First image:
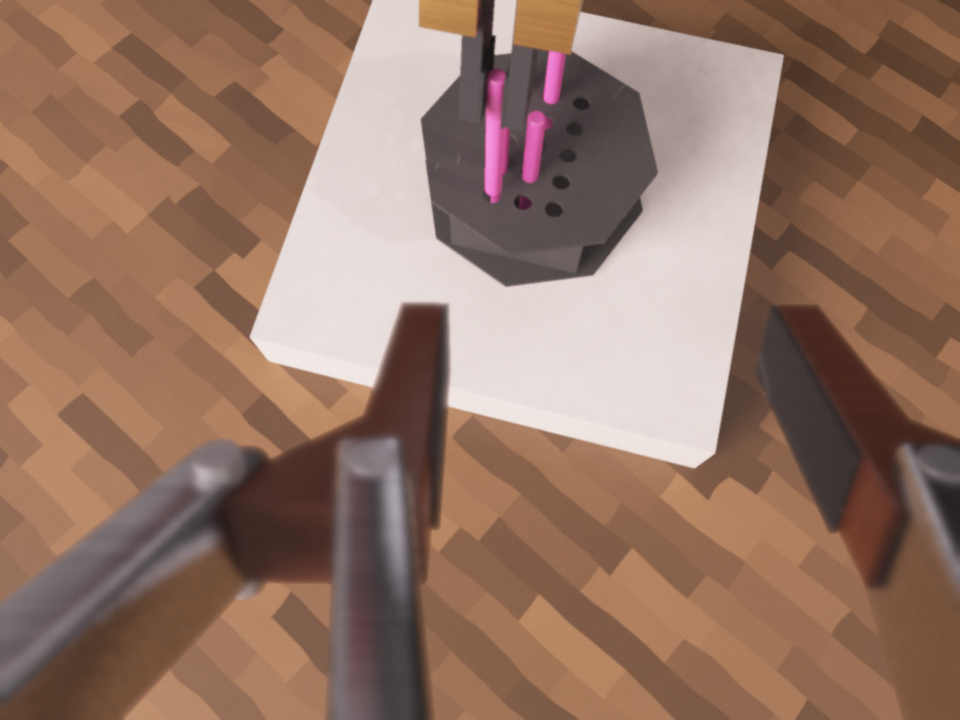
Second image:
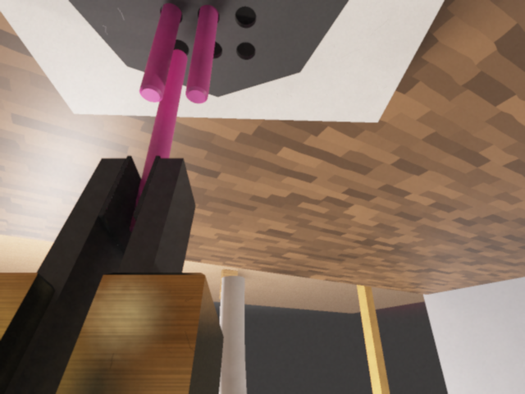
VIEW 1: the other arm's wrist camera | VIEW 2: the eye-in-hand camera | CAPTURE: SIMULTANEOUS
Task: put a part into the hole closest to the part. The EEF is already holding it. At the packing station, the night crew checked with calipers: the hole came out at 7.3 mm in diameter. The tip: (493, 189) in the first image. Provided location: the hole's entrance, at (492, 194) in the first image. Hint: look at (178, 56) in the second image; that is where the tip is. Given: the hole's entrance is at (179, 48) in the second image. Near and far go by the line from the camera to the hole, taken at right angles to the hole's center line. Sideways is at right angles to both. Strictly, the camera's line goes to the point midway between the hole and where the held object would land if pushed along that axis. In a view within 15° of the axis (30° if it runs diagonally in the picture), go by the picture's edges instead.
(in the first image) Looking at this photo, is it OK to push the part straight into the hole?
Yes. It's lined up and straight, so slide it straight in.
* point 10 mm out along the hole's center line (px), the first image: (492, 181)
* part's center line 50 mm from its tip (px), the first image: (495, 112)
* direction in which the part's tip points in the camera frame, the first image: [0.00, 0.31, 0.95]
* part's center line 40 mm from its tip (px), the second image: (160, 142)
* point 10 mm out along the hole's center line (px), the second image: (175, 66)
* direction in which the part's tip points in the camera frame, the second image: [0.00, -0.88, 0.48]
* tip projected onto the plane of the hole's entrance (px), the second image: (180, 48)
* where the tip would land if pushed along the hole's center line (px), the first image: (493, 194)
